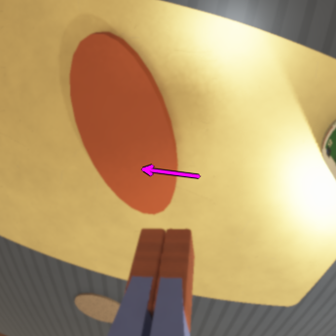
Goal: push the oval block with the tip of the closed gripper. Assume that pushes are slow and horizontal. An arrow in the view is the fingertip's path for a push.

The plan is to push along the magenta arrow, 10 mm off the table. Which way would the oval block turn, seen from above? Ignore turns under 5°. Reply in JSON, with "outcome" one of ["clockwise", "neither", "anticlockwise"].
{"outcome": "clockwise"}
